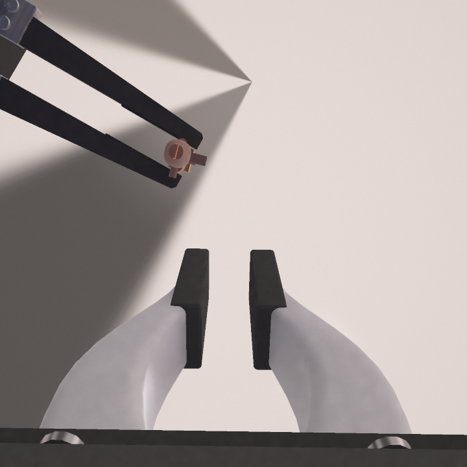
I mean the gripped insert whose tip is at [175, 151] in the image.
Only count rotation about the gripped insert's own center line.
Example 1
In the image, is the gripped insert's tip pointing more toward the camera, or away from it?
toward

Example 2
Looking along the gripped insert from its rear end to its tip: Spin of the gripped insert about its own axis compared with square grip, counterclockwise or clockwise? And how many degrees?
clockwise, 15°

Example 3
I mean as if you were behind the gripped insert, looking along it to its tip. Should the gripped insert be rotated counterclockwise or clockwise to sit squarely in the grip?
counterclockwise
